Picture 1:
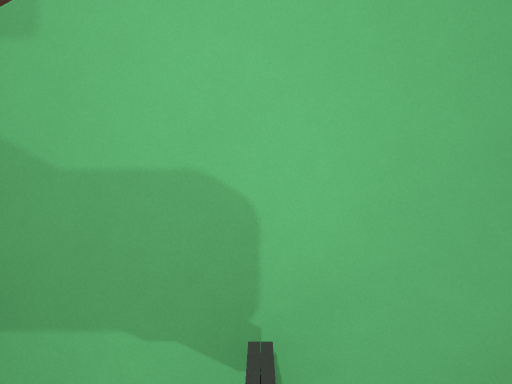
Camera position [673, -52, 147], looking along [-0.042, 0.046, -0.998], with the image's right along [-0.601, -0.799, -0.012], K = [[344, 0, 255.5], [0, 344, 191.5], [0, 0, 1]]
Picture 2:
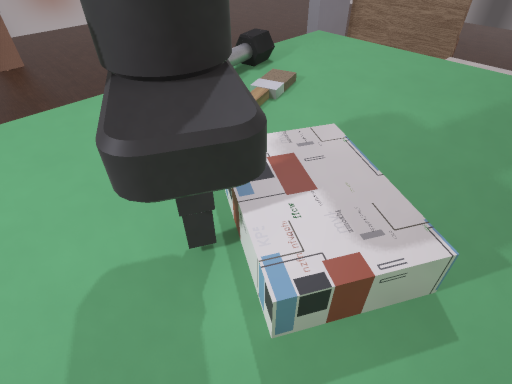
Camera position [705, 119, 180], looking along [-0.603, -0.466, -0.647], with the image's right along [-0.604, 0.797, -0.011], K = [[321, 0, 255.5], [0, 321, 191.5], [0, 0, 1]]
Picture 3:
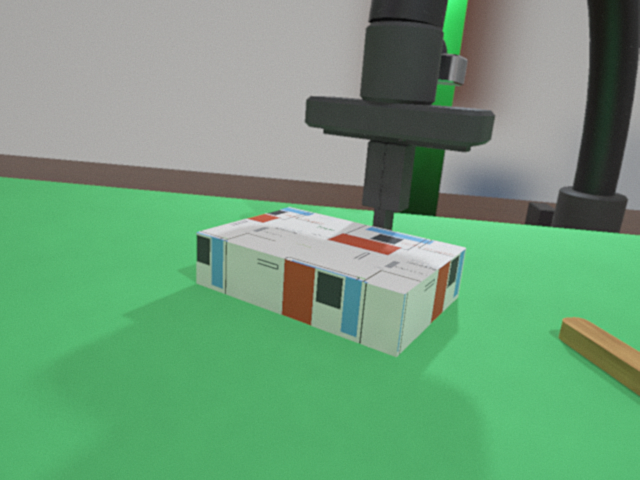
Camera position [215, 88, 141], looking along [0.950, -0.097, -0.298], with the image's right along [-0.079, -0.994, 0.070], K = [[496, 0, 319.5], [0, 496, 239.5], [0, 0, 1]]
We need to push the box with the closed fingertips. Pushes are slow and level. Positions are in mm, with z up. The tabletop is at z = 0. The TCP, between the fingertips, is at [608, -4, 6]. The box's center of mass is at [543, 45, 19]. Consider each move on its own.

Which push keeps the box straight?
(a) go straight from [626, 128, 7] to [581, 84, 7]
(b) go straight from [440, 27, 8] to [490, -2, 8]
(a)
